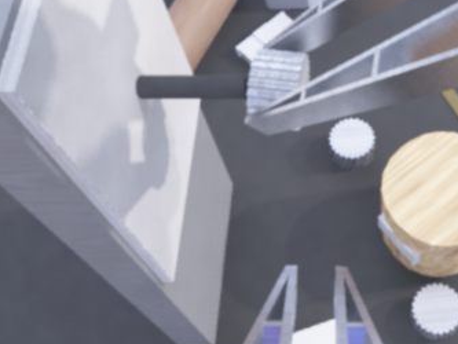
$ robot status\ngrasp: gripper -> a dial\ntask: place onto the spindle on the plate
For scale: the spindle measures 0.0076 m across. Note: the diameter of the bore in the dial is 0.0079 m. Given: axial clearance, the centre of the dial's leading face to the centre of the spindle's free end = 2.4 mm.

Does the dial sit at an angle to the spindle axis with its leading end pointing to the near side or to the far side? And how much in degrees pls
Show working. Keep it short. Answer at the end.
If it were straight, the dial would be seen about 80° from end-on
It's seen about 78° from end-on
Its tail end leans 80 - 78 = 2° to the near side, so its leading end points to the far side
Answer: far side, 2°

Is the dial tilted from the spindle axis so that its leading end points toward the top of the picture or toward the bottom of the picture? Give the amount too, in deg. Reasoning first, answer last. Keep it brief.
Leading end at [256, 87]
10 mm back along its center line: [287, 90]
If it were straight, that would be at [287, 87]
The difference has a component of 3.4 px toward the bottom of the picture
At about 3.17 px/mm, that's 3.4 / 3.17 = 1.1 mm
Its tail end leans asin(1.1 / 10) = 6° that way, so its leading end points toward the top of the picture
Answer: up, 6°

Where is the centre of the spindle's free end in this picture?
[247, 87]

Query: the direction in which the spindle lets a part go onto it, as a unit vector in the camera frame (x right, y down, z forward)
[-1.00, 0.00, 0.01]

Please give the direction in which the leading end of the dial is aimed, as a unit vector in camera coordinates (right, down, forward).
[-0.99, -0.11, 0.04]

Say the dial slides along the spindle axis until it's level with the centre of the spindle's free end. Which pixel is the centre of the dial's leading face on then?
[248, 87]
